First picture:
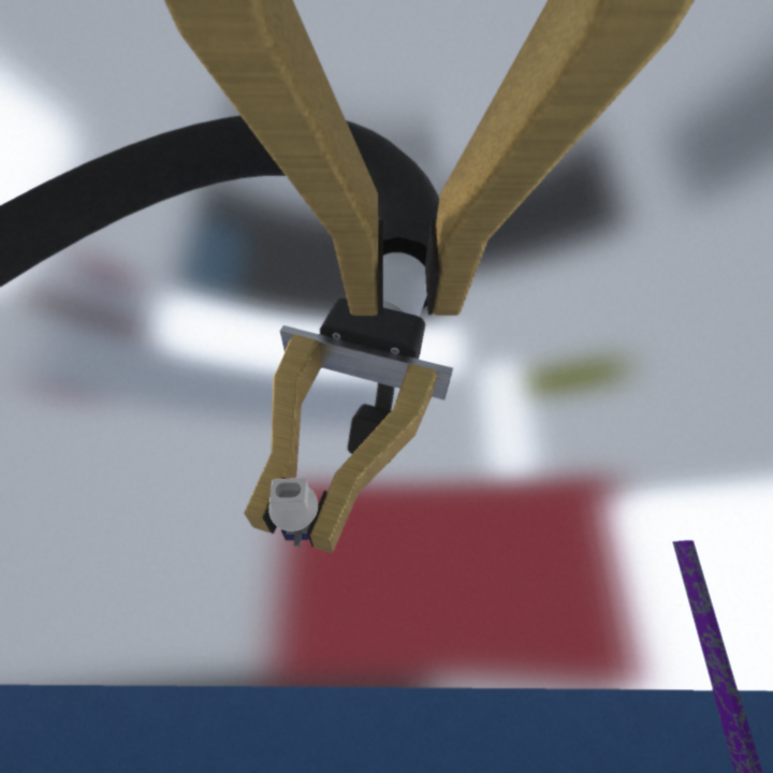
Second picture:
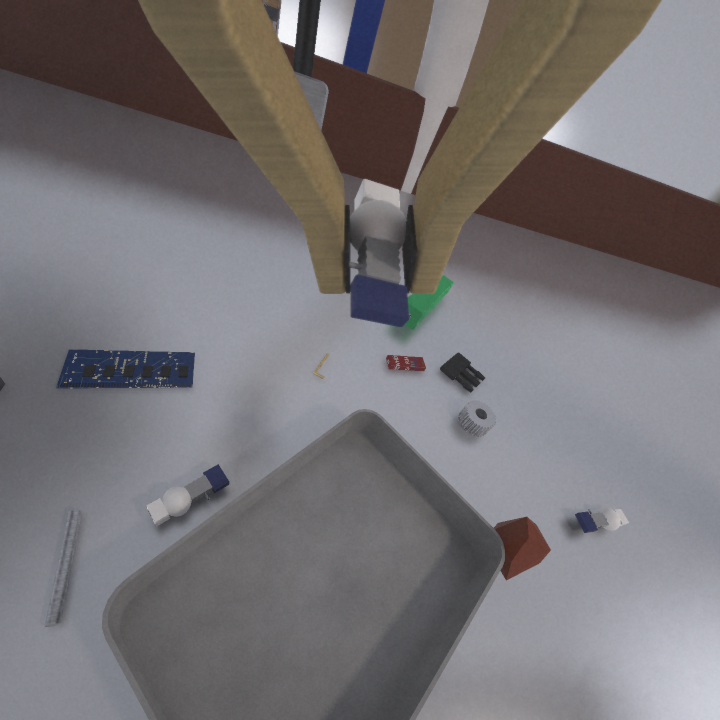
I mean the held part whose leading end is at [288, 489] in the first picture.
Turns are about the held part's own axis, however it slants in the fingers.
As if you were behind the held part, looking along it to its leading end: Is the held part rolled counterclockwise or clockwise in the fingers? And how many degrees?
19.9 degrees clockwise
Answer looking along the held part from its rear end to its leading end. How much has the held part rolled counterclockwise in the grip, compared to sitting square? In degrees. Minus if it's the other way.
-19.9
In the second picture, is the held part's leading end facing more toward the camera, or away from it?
Away
